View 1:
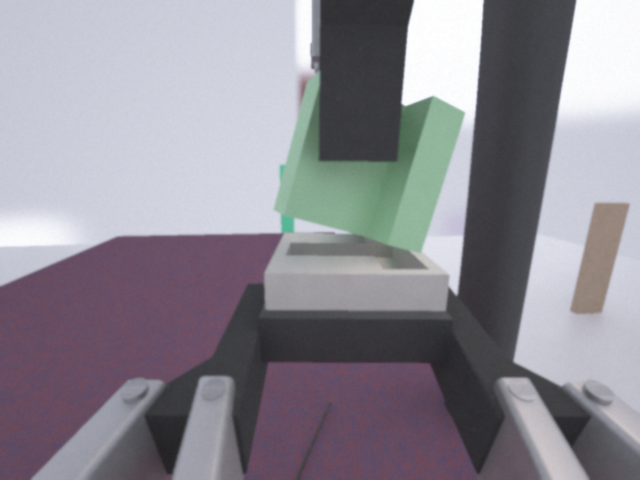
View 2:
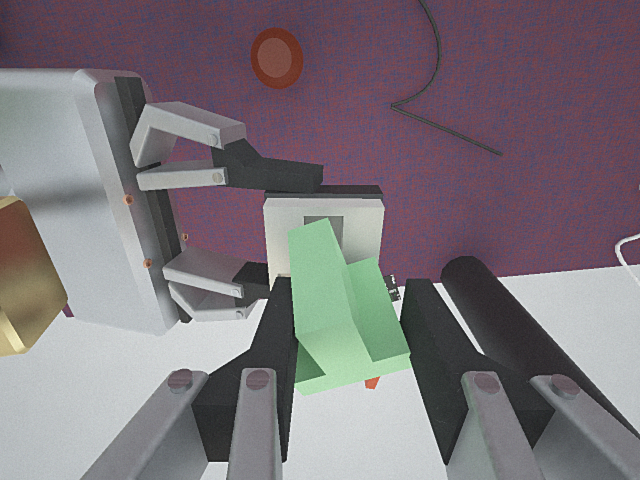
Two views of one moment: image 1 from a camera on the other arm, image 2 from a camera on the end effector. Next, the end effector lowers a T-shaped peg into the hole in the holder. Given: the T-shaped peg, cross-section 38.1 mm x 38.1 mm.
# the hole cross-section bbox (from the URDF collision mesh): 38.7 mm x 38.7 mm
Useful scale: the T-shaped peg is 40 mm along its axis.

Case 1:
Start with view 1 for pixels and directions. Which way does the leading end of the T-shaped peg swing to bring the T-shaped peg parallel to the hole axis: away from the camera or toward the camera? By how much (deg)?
away, 9°
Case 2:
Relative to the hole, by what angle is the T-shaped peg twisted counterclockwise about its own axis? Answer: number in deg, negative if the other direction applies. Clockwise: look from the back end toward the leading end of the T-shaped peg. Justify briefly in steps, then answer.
Across its leading end, its midline runs from (278, 212) to (384, 240)
Matched to the hole, that would run from (277, 211) to (392, 243)
So it's rolled about 19° counterclockwise
Answer: 19
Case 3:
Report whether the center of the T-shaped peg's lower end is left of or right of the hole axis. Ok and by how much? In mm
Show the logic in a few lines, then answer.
Leading end at (335, 227), hole at (348, 249)
Gap along the axis ≈ 6.9 mm
Pushed straight in, it lands at (334, 248)
Its miss has a component of 13.2 px left
Scale that way ≈ 3.11 px/mm
Offset = 13.2 / 3.11 = 4.2 mm
Answer: left, 4.2 mm
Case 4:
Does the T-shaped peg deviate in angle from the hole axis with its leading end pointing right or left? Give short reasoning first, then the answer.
Leading end at (335, 227)
10 mm back along its center line: (344, 197)
If it were straight, that would be at (336, 195)
The difference has a component of 8.1 px right
At about 3.22 px/mm, that's 8.1 / 3.22 = 2.5 mm
Its back end leans asin(2.5 / 10) = 14° that way, so its leading end points left
Answer: left
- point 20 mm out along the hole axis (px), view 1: (350, 186)
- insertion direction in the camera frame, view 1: [-0.01, 0.97, 0.24]
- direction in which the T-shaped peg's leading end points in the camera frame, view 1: [-0.27, 0.96, 0.10]
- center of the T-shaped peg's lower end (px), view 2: (323, 259)
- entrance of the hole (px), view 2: (323, 259)
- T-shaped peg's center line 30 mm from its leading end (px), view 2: (337, 328)
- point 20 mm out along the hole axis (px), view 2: (323, 288)
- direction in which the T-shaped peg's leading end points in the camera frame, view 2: [-0.13, -0.67, 0.73]
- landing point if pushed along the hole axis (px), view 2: (323, 250)
